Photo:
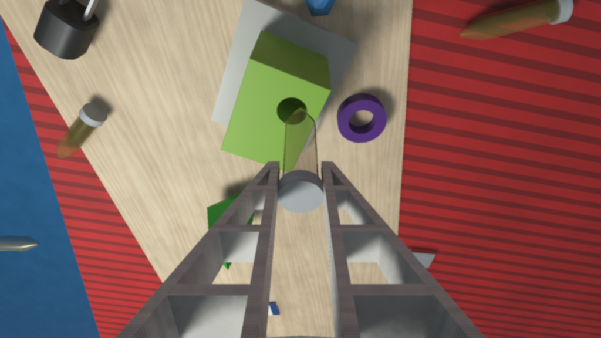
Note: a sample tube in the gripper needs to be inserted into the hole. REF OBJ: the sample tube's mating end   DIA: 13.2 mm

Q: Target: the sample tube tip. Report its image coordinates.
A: (300, 111)

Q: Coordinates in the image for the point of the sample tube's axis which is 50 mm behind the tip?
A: (300, 189)

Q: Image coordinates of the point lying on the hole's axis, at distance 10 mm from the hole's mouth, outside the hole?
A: (291, 120)

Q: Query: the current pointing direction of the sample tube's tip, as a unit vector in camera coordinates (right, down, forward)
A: [0.00, -0.67, 0.74]

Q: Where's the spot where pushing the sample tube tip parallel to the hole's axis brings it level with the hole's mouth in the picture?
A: (301, 93)

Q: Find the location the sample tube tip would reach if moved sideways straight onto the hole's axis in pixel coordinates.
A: (290, 129)

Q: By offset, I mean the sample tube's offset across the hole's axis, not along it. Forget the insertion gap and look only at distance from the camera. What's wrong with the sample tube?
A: Too close to the camera.

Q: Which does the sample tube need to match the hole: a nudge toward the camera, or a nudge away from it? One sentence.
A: It needs a nudge away from the camera.

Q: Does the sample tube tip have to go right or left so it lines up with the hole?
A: Left

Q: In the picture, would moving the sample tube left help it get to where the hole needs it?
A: Yes

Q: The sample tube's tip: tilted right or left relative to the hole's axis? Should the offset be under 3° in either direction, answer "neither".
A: neither

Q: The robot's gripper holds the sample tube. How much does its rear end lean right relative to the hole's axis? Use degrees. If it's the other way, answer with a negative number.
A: 2

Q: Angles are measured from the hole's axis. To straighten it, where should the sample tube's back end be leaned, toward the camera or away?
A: It should be leaned toward the camera.
